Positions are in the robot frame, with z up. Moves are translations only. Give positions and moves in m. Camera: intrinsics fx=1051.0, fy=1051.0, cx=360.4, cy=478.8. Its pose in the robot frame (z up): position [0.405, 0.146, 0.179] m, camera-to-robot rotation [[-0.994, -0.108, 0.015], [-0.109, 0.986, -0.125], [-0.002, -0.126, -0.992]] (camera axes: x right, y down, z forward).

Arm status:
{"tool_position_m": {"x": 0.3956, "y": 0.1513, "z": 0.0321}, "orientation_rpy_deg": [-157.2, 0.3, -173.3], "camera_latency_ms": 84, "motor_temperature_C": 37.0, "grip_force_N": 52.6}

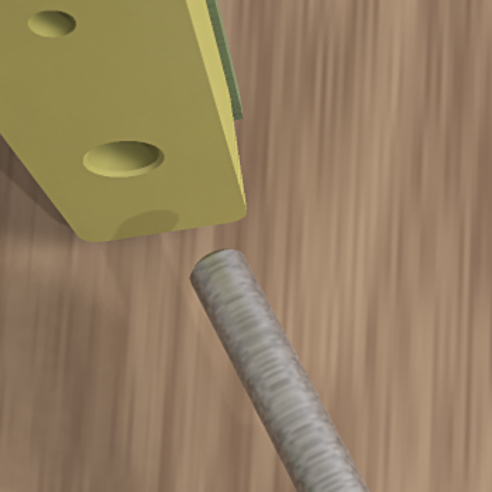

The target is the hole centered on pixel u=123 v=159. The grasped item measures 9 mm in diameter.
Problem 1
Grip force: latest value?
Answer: 52.6 N
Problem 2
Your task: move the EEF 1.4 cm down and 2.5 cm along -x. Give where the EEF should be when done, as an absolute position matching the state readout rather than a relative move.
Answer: {"x": 0.3706, "y": 0.1513, "z": 0.0181}
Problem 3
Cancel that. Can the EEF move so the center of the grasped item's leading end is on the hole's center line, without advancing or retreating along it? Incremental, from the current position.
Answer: {"x": 0.0097, "y": 0.0026, "z": 0.0079}
